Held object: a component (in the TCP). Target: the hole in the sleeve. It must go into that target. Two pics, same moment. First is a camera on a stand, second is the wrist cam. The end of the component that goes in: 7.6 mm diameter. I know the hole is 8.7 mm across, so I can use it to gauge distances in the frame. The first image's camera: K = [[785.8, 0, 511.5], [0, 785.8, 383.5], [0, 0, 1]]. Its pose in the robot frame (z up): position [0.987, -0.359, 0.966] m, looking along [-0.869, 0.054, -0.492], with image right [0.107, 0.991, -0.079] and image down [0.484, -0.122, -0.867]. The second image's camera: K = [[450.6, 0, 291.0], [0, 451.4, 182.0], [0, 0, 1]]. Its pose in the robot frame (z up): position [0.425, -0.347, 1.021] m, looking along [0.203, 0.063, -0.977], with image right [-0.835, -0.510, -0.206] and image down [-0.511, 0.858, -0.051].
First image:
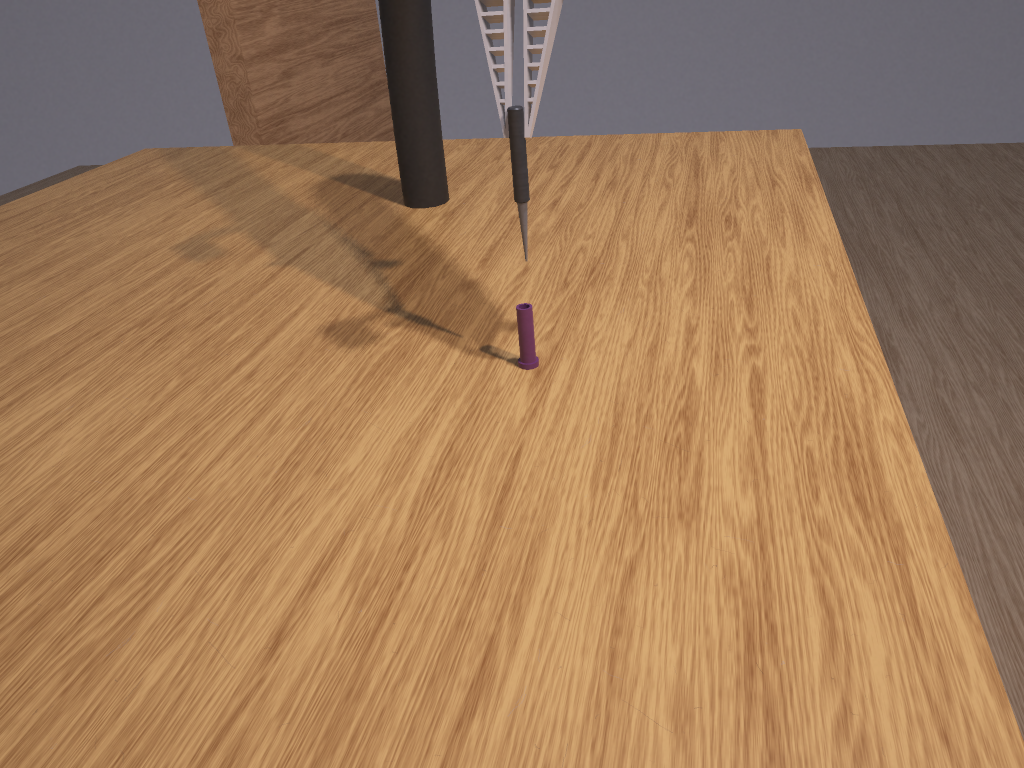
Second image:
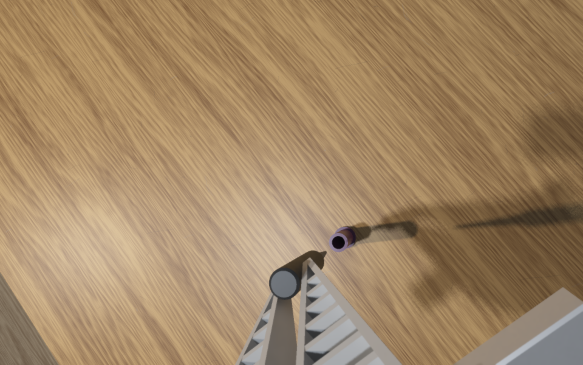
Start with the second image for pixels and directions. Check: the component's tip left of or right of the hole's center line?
Left
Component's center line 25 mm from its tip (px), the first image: [524, 228]
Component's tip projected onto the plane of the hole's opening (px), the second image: [332, 246]
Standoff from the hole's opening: 36.7 mm
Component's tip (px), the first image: [526, 261]
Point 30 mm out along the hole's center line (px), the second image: [333, 246]
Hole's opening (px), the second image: [338, 242]
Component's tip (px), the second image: [325, 252]
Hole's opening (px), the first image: [524, 306]
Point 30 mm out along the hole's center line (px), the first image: [521, 269]
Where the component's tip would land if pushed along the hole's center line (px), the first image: [530, 306]
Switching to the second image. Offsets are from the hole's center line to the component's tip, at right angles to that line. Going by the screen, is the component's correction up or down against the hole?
The correction is up on the screen.
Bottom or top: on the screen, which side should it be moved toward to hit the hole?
top
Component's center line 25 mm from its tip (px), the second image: [319, 257]
